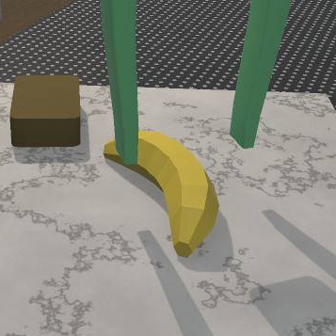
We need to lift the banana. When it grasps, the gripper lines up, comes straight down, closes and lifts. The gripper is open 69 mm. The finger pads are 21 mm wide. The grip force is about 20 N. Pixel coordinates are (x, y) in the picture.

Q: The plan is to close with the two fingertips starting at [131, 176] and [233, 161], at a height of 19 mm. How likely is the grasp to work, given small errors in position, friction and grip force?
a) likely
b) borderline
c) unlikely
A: b
